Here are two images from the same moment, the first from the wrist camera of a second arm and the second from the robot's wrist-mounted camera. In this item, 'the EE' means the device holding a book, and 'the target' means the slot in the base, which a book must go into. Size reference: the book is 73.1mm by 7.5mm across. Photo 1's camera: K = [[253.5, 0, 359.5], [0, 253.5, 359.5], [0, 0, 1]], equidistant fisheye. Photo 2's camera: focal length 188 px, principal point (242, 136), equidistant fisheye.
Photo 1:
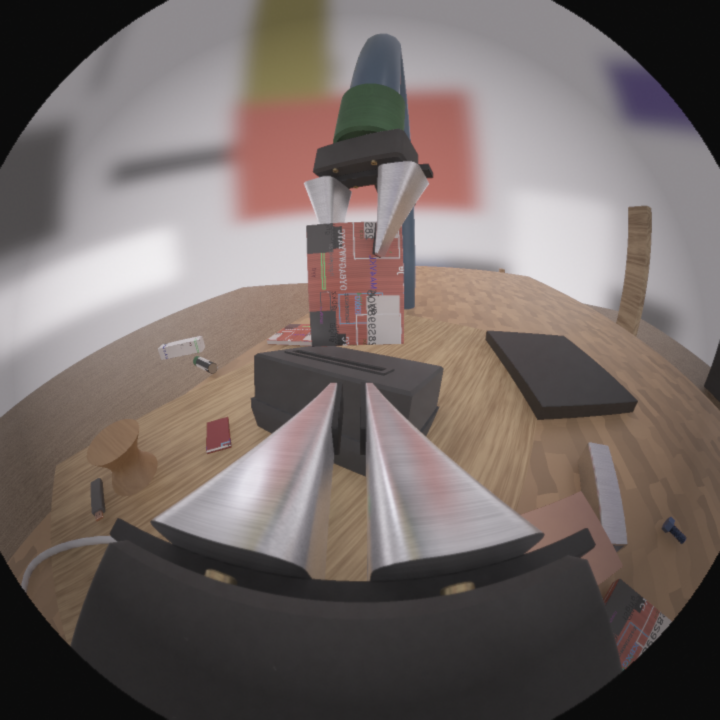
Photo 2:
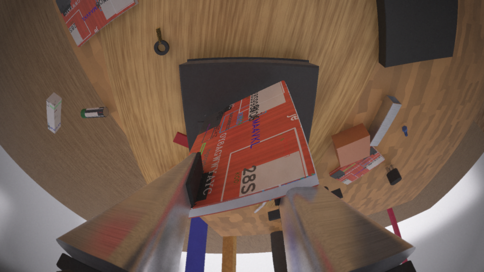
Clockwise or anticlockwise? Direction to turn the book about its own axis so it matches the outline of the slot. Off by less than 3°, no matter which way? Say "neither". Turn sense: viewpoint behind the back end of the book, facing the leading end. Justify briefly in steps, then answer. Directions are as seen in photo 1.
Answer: Across its leading end, its midline runs from (312, 345) to (403, 343)
Matched to the slot, that would run from (321, 341) to (401, 348)
So it's rolled about 29° anticlockwise
Final answer: clockwise
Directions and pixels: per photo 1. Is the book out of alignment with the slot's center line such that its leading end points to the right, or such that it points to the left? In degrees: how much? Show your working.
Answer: Leading end at (357, 344)
50 mm back along its center line: (355, 280)
If it were straight, that would be at (364, 281)
The difference has a component of 8.5 px to the left
At about 1.3 px/mm, that's 8.5 / 1.3 = 6.5 mm
Its back end leans asin(6.5 / 50) = 7° that way, so its leading end points to the right
Final answer: right, 7°
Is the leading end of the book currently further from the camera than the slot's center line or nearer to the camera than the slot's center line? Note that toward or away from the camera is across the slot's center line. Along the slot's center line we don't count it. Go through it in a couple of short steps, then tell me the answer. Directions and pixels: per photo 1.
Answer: Photo 1: leading end at (357, 344), slot at (334, 359)
Photo 2: leading end at (244, 103), slot at (243, 130)
Let g be the gap along the axis, d the offset away from photo 1's camera, and s the offset to the right in photo 1
s ≈ 15.9 mm
In photo 1 it looks 13.1 mm out along the axis: 0.98 g + 0.2 d - 0.01 s = 13.1
In photo 2 it looks -22.4 mm out along the axis: 0.44 g - 0.77 d - 0.46 s = -22.4
Solving: g = 8.5 mm, d = 24.5 mm
Final answer: further
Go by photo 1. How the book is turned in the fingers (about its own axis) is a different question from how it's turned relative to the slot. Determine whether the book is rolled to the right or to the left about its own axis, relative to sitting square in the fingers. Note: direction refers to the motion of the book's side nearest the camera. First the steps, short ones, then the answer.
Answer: Across its leading end, its midline runs from (312, 345) to (403, 343)
Square in the fingers, that would run from (321, 341) to (401, 348)
So it's rolled about 29° to the right
Final answer: right
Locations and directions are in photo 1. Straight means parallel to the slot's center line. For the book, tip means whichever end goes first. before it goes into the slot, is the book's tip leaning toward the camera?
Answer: no
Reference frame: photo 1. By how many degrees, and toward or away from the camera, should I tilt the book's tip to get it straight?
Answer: 4 degrees, toward the camera.
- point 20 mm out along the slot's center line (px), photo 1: (337, 330)
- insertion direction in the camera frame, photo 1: [-0.10, 0.98, 0.20]
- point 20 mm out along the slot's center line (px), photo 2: (243, 141)
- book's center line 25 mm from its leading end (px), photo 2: (241, 118)
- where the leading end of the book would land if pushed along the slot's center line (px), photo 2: (244, 100)
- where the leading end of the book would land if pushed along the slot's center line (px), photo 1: (356, 354)
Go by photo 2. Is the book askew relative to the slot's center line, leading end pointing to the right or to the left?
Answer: right
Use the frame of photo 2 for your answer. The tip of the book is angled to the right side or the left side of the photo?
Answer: It is angled to the right side.
